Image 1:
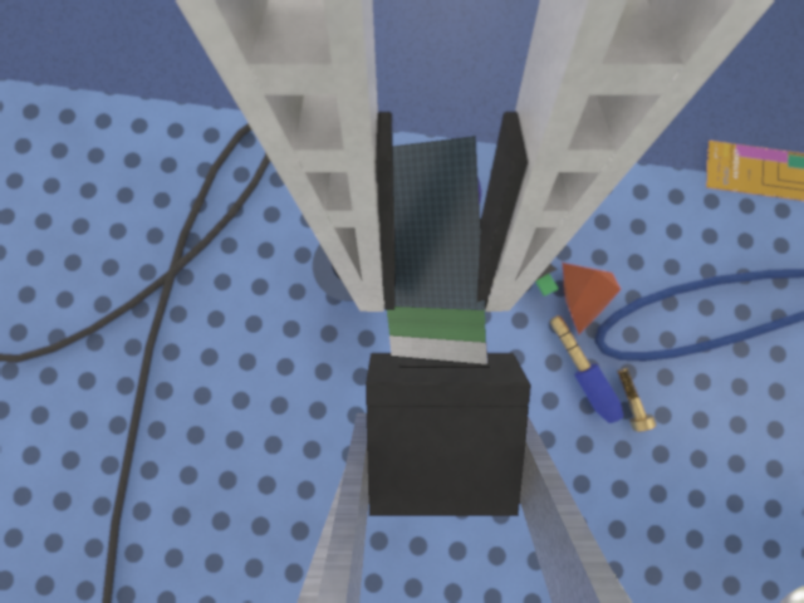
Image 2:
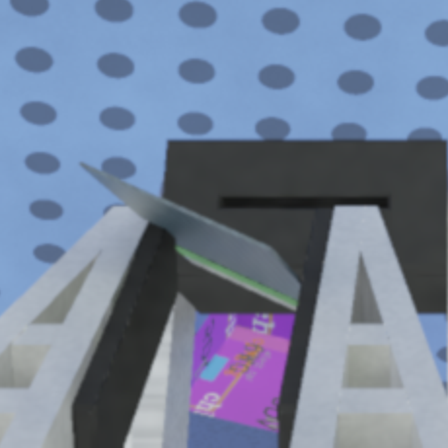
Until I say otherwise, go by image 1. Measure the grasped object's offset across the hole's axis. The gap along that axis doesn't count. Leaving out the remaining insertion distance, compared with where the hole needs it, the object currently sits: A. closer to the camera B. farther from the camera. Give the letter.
A
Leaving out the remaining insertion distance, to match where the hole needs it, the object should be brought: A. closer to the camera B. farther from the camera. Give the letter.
B
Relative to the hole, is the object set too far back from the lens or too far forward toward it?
Too far forward toward the lens, 12.0 mm.
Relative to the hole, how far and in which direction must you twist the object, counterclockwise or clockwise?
Twist it 24° counterclockwise.
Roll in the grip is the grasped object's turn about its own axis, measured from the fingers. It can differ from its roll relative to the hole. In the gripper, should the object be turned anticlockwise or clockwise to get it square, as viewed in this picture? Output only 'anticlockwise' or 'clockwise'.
anticlockwise
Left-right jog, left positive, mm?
-1.6 mm
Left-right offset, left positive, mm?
1.6 mm
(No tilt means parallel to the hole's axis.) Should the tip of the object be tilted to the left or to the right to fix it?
The tip should be tilted to the left.
